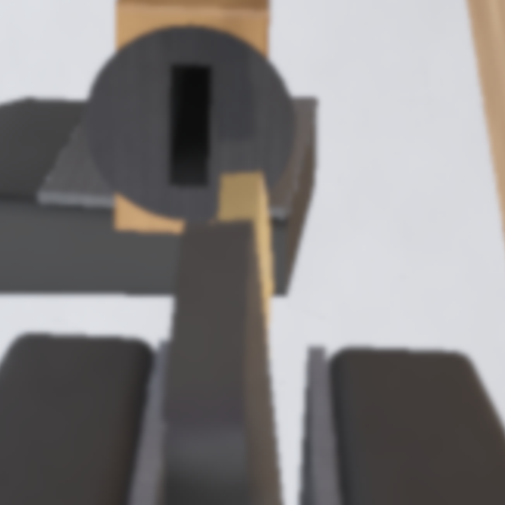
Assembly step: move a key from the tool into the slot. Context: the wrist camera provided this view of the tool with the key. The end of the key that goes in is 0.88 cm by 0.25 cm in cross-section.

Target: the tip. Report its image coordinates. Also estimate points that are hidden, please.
(248, 214)
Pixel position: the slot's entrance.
(189, 126)
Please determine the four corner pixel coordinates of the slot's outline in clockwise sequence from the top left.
(170, 62), (212, 64), (209, 187), (168, 185)
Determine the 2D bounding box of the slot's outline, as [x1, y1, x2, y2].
[168, 62, 212, 187]
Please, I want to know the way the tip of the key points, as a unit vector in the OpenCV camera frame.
[0.02, -0.56, 0.83]
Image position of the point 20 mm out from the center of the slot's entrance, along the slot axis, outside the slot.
(173, 262)
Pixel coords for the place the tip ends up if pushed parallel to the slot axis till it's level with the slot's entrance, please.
(250, 165)
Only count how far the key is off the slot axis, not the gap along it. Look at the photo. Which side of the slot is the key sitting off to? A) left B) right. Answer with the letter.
B
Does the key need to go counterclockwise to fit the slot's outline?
No
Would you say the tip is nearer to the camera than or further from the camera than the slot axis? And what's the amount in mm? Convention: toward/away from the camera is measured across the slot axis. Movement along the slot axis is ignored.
Further, 3 mm
